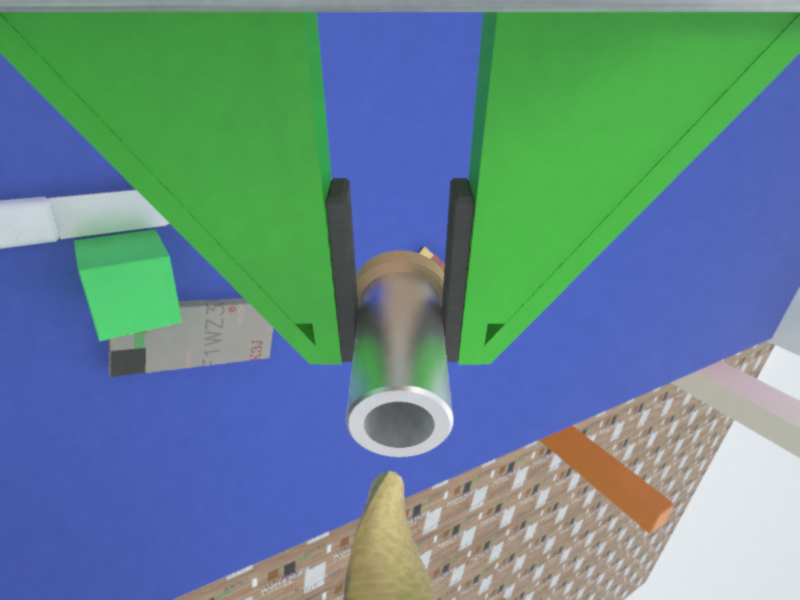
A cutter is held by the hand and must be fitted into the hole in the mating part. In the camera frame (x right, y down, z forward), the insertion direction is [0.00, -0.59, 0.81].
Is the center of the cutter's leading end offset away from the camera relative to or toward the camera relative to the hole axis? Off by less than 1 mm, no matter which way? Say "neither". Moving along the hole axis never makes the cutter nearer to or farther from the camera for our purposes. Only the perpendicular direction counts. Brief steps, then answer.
Leading end at [386, 493], hole at [399, 425]
Gap along the axis ≈ 9.4 mm
Pushed straight in, it lands at [388, 417]
Its miss has a component of 8.0 px toward the camera
Scale that way ≈ 5.76 px/mm
Offset = 8.0 / 5.76 = 1.4 mm
Final answer: Toward
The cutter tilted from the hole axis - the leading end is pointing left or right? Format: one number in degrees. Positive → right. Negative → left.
-3
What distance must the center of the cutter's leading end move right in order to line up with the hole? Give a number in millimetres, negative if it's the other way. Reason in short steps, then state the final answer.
Leading end at [386, 493], hole at [399, 425]
Gap along the axis ≈ 9.4 mm
Pushed straight in, it lands at [388, 417]
Its miss has a component of 10.7 px left
Scale that way ≈ 8.74 px/mm
Offset = 10.7 / 8.74 = 1.2 mm
Final answer: 1.2
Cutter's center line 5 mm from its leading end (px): [388, 545]
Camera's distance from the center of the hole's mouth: 5.7 cm
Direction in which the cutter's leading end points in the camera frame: [-0.05, -0.61, 0.79]
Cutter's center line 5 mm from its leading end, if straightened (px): [384, 544]
